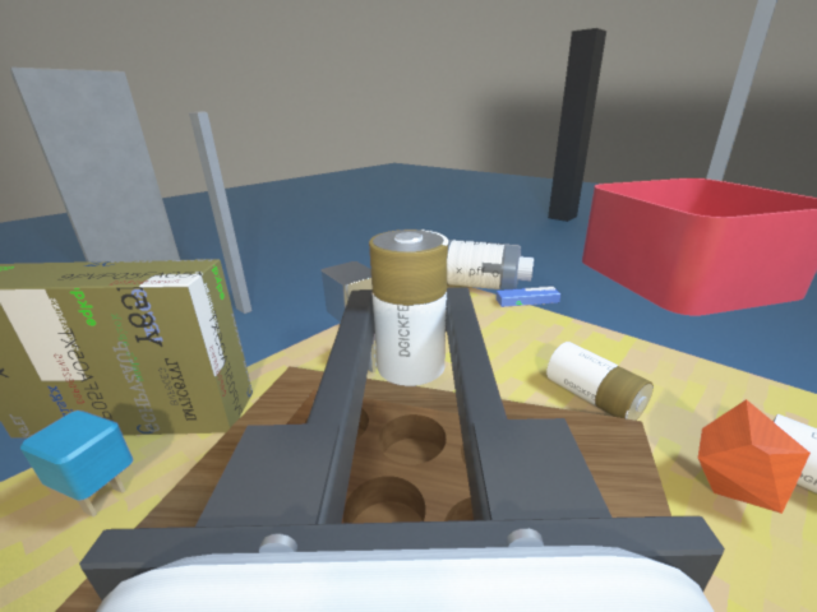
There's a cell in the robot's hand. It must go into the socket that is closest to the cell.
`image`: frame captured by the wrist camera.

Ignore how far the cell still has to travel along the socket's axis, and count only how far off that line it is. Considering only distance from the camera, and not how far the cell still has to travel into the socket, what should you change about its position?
Move it closer to the camera
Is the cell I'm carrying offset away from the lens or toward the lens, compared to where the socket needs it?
It's offset away from the lens.
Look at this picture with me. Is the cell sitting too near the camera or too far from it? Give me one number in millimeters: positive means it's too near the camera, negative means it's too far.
-5.9 mm
